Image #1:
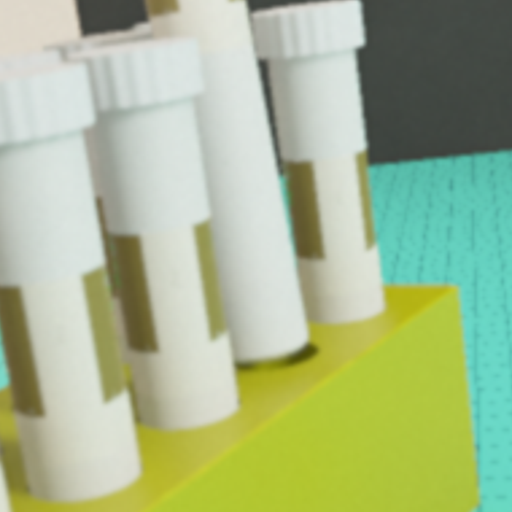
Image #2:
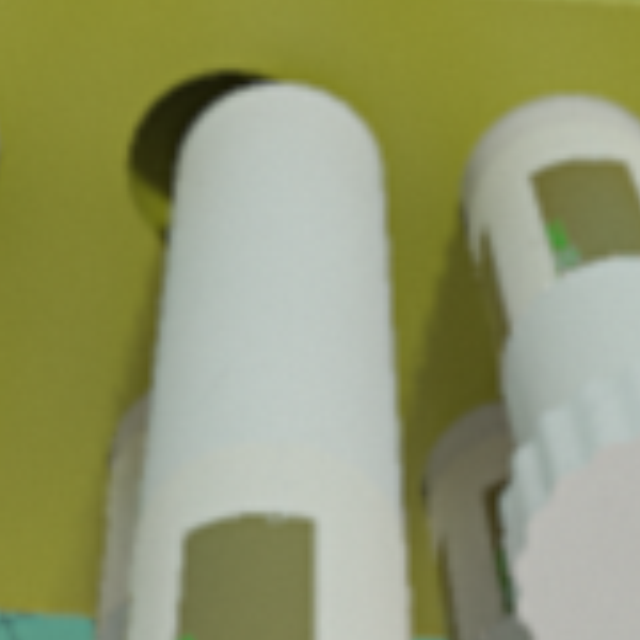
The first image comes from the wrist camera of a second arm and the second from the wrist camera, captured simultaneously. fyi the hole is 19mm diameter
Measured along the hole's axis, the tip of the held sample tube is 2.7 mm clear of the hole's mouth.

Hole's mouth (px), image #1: (273, 355)
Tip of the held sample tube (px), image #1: (263, 350)
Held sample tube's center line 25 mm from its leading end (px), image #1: (239, 228)
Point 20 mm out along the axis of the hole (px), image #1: (259, 260)
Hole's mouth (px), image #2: (230, 169)
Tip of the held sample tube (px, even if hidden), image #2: (280, 174)
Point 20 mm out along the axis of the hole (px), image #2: (228, 257)
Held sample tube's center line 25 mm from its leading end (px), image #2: (276, 309)
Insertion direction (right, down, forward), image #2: [0.00, -0.48, 0.88]
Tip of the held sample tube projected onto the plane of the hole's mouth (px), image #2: (279, 163)
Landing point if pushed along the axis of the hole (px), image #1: (265, 362)

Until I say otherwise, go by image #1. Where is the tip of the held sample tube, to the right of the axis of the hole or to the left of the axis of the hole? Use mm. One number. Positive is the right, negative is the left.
-2

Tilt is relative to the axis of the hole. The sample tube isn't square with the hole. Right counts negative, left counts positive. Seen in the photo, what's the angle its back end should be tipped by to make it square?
-2.9°

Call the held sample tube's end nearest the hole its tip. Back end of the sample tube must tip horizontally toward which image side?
Right

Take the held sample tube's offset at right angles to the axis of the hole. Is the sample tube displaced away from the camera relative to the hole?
No

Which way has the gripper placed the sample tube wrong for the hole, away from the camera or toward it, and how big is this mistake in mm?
Toward the camera, 4 mm.

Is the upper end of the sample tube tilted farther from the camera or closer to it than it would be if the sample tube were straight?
farther

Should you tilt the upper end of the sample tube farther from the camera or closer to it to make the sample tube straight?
closer
